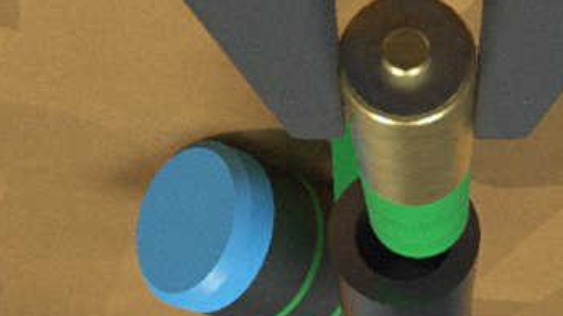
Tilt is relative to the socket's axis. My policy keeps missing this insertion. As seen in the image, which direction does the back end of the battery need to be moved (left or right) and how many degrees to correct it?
Right, 2 degrees
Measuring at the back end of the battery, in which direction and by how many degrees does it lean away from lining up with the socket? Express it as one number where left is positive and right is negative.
+2°
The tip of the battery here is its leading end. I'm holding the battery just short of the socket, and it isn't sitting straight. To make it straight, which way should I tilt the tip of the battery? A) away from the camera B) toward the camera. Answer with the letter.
B
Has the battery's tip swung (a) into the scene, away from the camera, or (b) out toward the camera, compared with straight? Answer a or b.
a
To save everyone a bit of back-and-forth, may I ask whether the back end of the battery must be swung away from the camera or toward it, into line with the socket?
Away
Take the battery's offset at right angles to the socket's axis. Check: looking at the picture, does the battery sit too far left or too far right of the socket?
Too far right
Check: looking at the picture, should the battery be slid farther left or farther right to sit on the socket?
Farther left
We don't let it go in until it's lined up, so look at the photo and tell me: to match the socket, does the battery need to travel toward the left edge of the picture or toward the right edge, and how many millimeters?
Toward the left edge, 2.3 mm
